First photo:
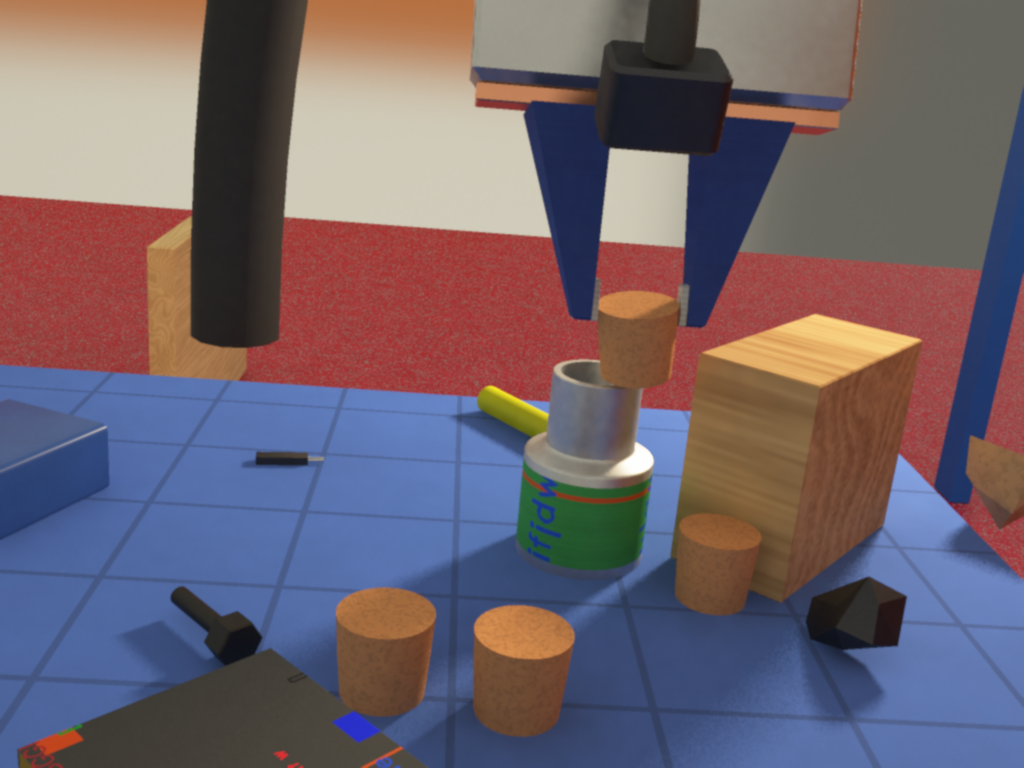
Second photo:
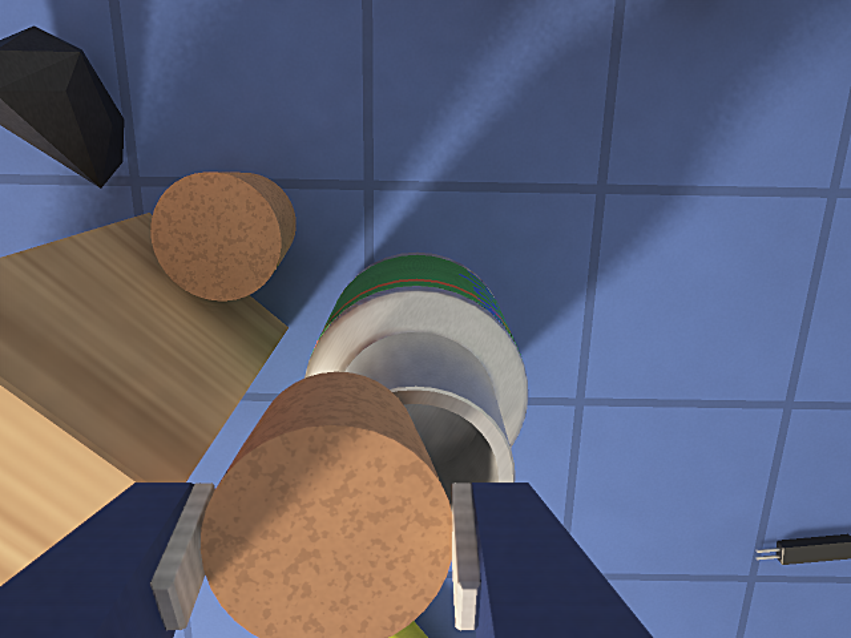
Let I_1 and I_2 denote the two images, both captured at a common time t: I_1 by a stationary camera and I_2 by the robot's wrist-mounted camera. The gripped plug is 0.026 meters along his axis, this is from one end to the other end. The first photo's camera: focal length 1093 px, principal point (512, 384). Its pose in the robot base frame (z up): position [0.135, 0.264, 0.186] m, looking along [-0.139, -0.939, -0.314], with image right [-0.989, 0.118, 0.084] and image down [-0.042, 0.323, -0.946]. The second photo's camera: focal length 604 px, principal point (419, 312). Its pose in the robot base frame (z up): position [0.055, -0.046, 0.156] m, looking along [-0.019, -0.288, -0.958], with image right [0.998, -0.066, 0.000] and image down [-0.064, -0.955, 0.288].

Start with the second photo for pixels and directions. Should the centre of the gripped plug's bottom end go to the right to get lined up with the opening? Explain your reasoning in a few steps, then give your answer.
Leading end at (336, 448), opening at (414, 480)
Gap along the axis ≈ 2.9 mm
Pushed straight in, it lands at (339, 439)
Its miss has a component of 80.2 px to the left
Scale that way ≈ 6.27 px/mm
Offset = 80.2 / 6.27 = 12.8 mm
So: Yes
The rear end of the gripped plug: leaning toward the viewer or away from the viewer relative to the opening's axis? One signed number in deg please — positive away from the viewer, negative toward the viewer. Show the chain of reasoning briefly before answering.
If it were straight, the gripped plug would be seen about 30° from end-on
It's seen about 24° from end-on
Its rear end leans 30 - 24 = 6° toward the viewer, so its leading end points away from the viewer
So: -6
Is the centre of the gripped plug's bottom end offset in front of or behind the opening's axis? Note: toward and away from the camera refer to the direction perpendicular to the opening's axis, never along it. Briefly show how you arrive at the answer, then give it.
The second photo: leading end at (336, 448), opening at (414, 480)
The first photo: leading end at (635, 374), opening at (598, 373)
Let g be the gap along the axis, d the offset away from the second photo's camera, and s the offset to the right in the second photo
s ≈ -12.8 mm
In the second photo it looks -4.6 mm out along the axis: 0.53 g + 0.84 d + 0.1 s = -4.6
In the first photo it looks 1.2 mm out along the axis: 0.95 g + 0.3 d - 0.01 s = 1.2
Solving: g = 3.0 mm, d = -5.8 mm
So: In front
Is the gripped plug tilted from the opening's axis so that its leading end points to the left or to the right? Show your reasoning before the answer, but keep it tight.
Leading end at (336, 448)
20 mm back along its center line: (332, 516)
If it were straight, that would be at (315, 531)
The difference has a component of 15.2 px to the right
At about 8.27 px/mm, that's 15.2 / 8.27 = 1.8 mm
Its rear end leans asin(1.8 / 20) = 5° that way, so its leading end points to the left
So: Left
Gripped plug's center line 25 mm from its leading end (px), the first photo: (637, 306)
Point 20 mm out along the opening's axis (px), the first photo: (604, 319)
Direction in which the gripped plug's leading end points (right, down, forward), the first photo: [0.02, 0.91, 0.41]
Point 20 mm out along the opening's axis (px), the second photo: (413, 565)
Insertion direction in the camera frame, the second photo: [0.00, -0.29, 0.96]
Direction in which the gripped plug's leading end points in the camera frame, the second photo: [-0.11, -0.20, 0.98]
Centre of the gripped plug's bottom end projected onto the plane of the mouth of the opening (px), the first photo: (634, 381)
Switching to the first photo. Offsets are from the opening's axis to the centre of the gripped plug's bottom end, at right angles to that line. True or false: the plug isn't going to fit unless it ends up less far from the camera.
False
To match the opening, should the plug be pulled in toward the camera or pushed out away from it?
Pushed out
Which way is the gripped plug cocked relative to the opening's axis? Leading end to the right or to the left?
Right
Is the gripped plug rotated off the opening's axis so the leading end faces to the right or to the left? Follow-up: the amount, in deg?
Right, 5 deg
